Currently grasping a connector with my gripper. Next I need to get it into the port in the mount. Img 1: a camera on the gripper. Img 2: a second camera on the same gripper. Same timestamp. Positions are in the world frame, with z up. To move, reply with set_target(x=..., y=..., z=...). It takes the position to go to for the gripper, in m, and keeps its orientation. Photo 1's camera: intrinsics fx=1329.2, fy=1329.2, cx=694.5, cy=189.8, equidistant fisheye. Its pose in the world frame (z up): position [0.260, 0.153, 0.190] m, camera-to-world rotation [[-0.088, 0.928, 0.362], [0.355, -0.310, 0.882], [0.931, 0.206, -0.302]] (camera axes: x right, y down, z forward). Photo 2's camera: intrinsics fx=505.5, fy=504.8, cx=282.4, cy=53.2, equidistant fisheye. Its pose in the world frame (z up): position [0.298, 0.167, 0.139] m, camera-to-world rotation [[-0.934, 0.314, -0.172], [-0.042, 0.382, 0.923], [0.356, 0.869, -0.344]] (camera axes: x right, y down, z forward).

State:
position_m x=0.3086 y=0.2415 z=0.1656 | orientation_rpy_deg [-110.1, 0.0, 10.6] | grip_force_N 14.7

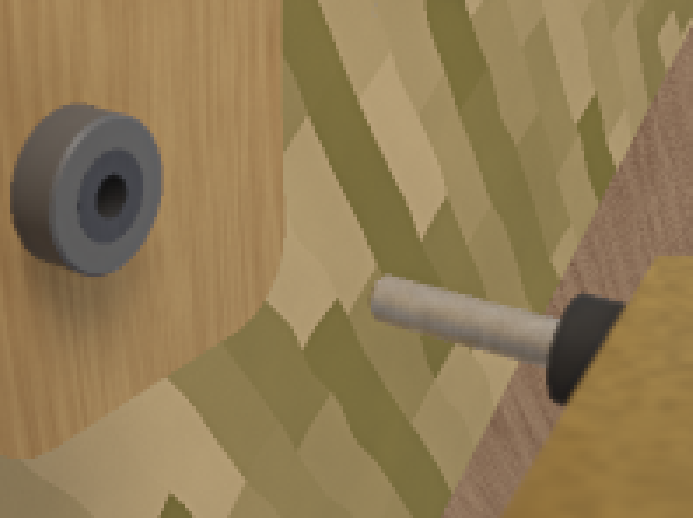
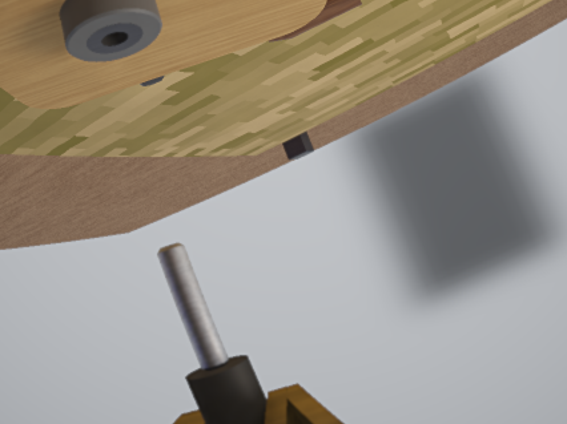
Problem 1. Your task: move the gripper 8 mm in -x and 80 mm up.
set_target(x=0.3006, y=0.2415, z=0.2456)
